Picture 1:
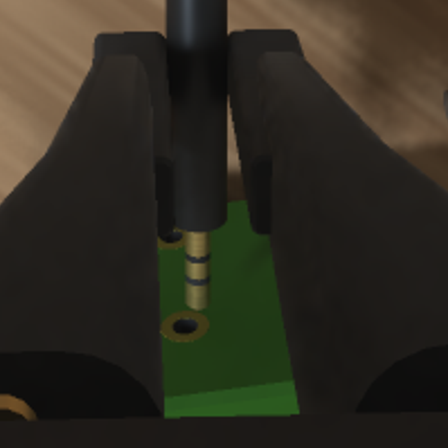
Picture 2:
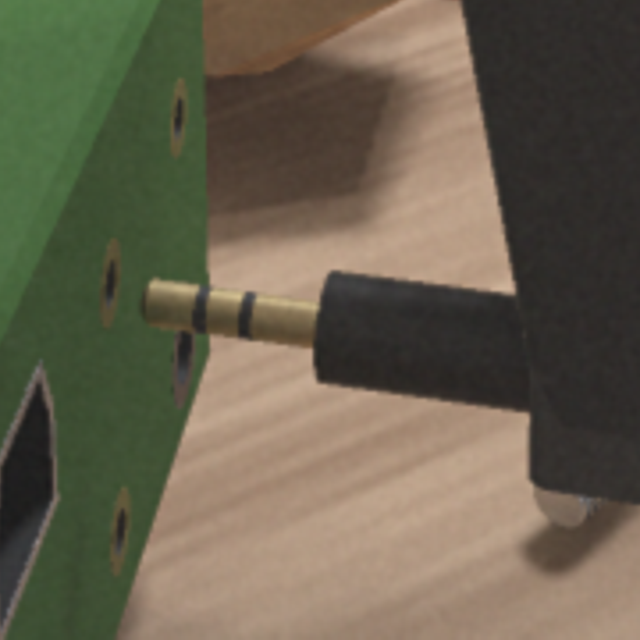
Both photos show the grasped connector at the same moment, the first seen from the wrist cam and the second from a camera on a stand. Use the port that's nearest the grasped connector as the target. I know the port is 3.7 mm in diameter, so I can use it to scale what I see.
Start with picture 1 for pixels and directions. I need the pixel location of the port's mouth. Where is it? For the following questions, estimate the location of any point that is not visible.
[185, 326]
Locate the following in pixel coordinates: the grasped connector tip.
[198, 304]
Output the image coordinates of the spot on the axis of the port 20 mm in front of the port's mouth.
[171, 199]
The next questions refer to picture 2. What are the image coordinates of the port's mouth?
[110, 283]
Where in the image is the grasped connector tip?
[145, 301]
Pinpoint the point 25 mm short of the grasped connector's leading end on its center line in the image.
[474, 347]
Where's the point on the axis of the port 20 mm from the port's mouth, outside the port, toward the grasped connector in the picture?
[371, 306]
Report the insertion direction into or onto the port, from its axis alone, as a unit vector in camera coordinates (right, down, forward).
[-0.98, -0.05, 0.19]
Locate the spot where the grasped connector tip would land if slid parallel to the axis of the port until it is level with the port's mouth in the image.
[103, 298]
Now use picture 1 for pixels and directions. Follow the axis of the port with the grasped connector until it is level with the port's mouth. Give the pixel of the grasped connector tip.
[200, 324]
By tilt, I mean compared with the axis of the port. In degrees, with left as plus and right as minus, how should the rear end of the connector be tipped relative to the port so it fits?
+5°
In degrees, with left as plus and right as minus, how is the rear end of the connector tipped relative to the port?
-5°
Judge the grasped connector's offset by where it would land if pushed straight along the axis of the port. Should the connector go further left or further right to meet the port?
left
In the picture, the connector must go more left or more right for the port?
More left
